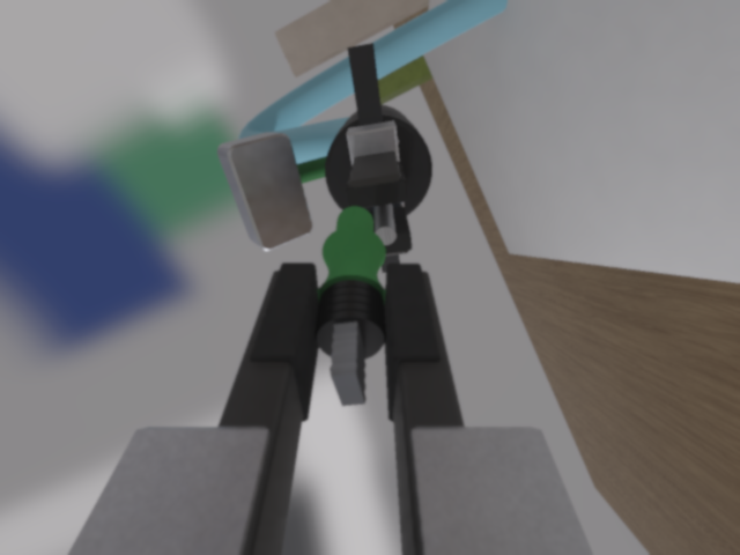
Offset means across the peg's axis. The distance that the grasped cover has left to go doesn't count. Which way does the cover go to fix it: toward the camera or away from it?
Away from the camera, 7 mm.
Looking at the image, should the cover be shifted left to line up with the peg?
No
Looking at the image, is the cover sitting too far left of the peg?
Yes
